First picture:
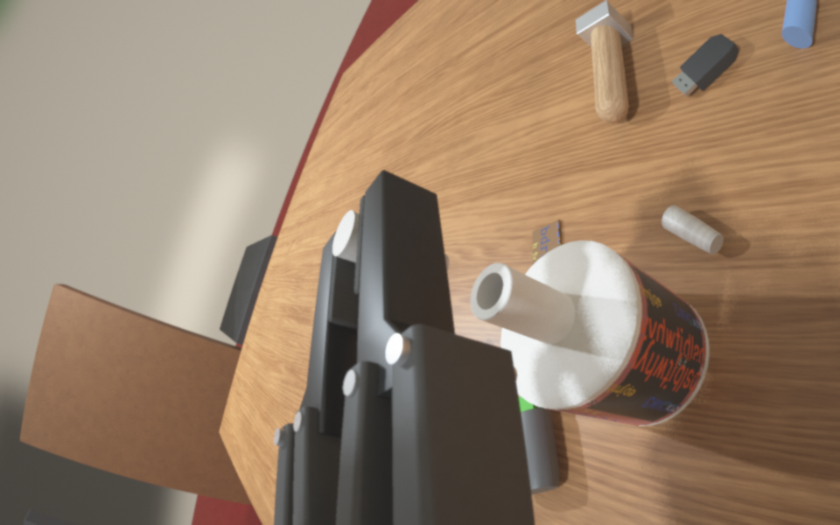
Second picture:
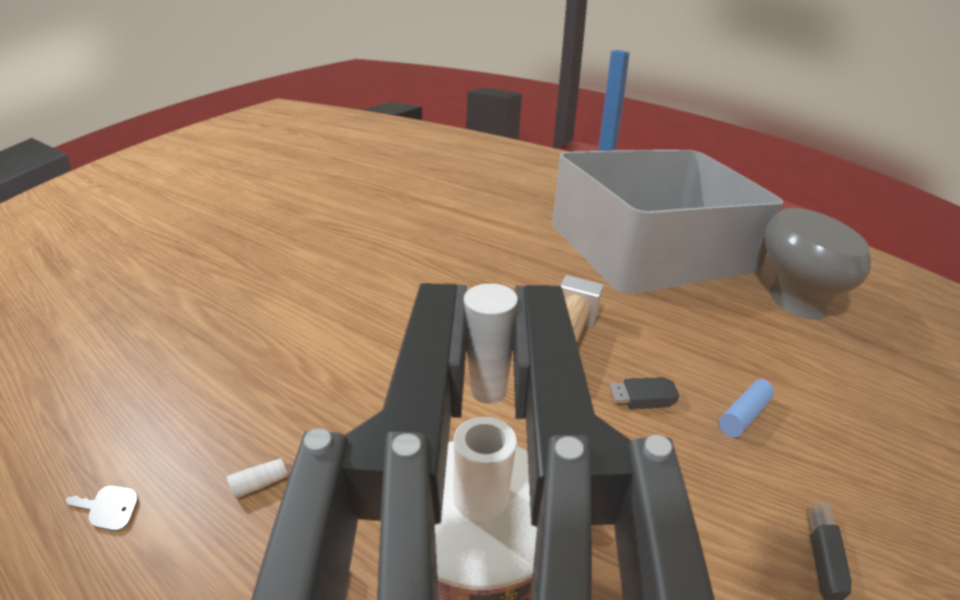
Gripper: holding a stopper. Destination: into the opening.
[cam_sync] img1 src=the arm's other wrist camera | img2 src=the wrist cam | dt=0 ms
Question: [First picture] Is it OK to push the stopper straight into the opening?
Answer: Yes. It's lined up and straight, so push it straight in.
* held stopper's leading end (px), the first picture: [439, 269]
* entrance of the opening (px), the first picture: [489, 290]
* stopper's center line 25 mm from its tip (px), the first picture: [359, 238]
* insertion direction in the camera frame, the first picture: [0.81, 0.34, 0.48]
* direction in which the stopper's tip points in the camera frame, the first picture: [0.83, 0.32, 0.46]
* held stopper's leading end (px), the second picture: [488, 391]
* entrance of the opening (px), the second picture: [485, 438]
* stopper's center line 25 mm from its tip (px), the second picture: [490, 314]
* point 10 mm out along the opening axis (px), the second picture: [487, 415]
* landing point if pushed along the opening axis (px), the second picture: [485, 438]
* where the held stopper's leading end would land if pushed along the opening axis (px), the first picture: [489, 290]
